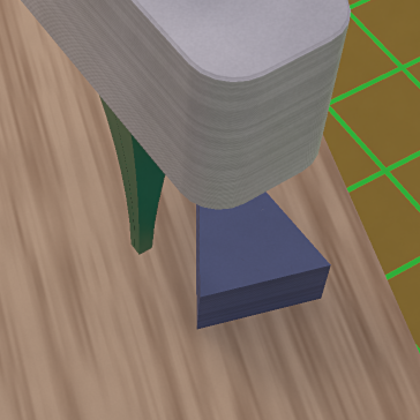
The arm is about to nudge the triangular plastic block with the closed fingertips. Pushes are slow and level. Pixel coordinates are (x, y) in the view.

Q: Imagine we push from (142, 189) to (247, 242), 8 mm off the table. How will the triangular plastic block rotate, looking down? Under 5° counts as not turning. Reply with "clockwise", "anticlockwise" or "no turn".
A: clockwise
